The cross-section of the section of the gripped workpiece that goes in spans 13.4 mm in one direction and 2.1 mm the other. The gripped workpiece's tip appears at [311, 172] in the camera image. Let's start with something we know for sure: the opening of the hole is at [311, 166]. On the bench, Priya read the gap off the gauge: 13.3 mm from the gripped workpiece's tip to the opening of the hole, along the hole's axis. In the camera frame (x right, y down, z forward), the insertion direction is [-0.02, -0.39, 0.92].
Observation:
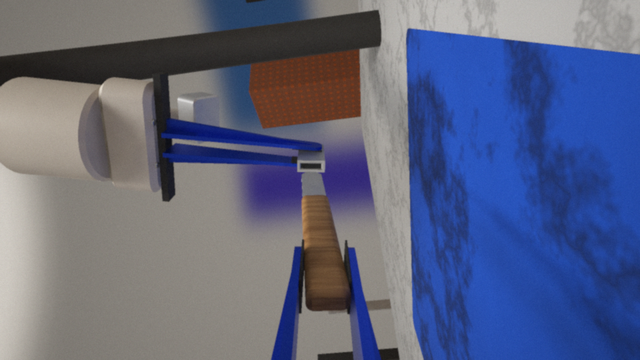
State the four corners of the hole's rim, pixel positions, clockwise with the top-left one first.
[300, 163], [321, 163], [321, 169], [300, 168]

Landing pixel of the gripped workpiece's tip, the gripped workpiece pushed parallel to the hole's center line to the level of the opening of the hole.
[311, 165]

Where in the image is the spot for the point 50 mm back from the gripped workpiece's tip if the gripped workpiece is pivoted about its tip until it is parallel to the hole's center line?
[310, 205]

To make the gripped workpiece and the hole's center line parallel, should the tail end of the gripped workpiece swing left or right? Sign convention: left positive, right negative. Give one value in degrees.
2.6

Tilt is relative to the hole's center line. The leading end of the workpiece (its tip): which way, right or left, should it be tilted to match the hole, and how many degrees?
Right, 2.6°

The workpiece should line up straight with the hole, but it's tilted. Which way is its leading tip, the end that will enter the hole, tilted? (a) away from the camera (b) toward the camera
a

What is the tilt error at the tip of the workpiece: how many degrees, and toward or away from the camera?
4.9° away from the camera

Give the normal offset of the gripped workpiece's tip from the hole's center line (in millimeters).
1 mm
